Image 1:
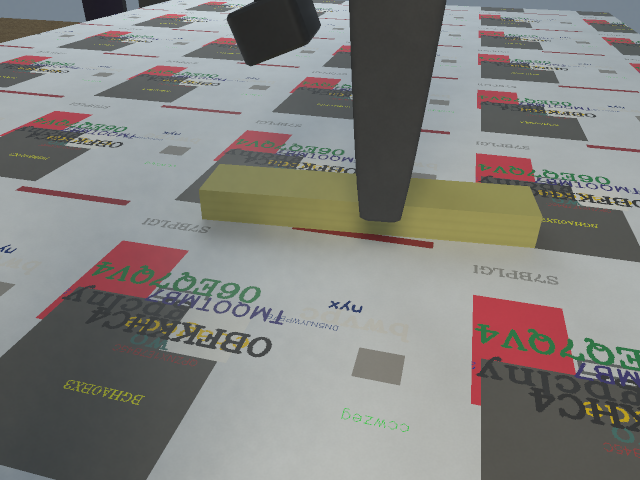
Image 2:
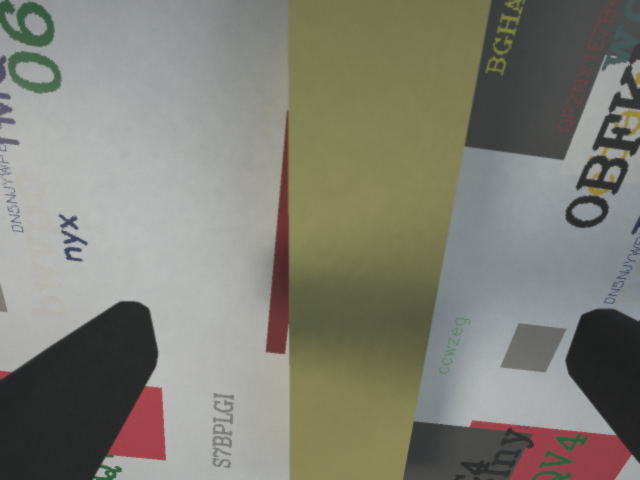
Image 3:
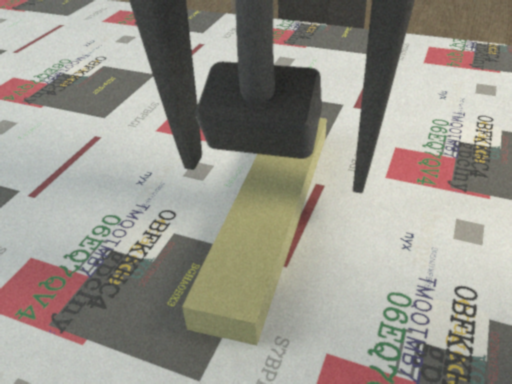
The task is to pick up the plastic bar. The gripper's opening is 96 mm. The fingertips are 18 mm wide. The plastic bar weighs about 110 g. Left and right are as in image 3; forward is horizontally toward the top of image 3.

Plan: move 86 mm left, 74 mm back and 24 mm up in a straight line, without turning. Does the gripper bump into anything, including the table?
No.
